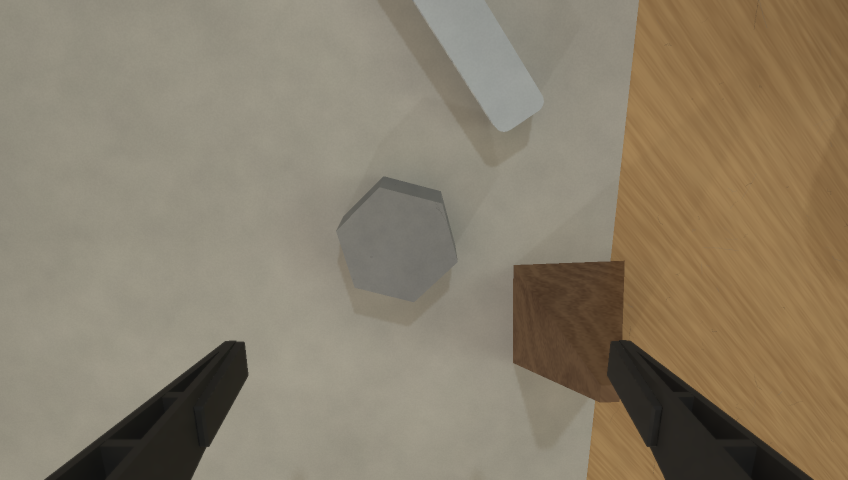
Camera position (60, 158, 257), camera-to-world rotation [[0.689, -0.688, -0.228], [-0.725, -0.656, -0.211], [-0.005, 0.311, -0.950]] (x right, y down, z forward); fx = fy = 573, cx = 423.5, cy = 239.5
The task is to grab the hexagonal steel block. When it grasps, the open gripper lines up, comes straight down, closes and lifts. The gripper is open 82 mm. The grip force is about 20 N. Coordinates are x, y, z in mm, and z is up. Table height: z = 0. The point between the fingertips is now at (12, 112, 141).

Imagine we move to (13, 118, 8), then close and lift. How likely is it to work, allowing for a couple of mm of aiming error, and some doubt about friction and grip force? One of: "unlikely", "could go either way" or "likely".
could go either way

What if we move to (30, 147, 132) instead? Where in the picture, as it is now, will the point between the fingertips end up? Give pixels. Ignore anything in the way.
(367, 188)

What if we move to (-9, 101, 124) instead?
(402, 402)
